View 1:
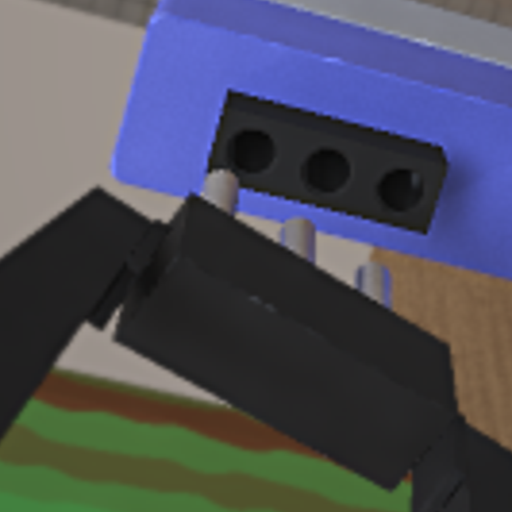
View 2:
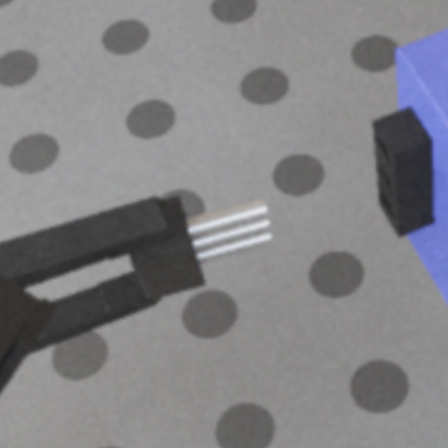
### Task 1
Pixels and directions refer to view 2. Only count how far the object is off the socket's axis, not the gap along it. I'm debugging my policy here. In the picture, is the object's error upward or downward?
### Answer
Upward

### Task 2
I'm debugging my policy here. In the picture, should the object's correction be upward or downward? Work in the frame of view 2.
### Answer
Downward

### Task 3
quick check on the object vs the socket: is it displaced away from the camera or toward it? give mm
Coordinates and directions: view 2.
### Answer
toward the camera, 4.8 mm

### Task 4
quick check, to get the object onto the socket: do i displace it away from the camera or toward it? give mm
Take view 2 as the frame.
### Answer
away from the camera, 4.8 mm

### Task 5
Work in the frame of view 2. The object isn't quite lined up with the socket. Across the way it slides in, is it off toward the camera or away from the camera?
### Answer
toward

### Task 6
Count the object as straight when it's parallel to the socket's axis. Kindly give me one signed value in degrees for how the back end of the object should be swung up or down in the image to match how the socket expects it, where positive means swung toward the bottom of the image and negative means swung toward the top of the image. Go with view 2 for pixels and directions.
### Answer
+7°

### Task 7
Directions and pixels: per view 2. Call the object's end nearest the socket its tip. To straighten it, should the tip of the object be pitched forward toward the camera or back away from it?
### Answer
The tip should be pitched back away from the camera.

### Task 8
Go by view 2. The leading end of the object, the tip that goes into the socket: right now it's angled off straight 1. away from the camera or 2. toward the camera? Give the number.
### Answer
2
